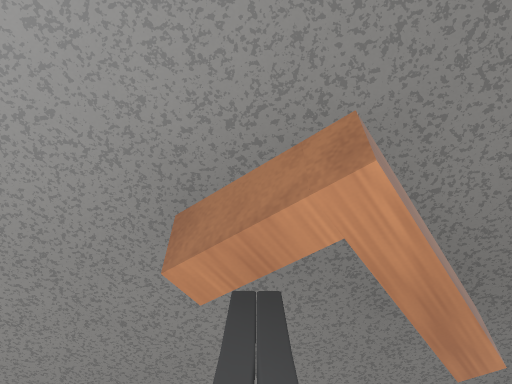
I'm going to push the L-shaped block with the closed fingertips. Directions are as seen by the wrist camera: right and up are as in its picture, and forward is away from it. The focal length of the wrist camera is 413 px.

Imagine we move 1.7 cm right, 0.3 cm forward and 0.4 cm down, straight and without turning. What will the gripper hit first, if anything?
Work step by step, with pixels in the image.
Path of the gripper's tip: (256, 302) to (309, 312)
Height above the table: 1.2 cm to 1.2 cm
Nothing is in the way.
Answer: Nothing
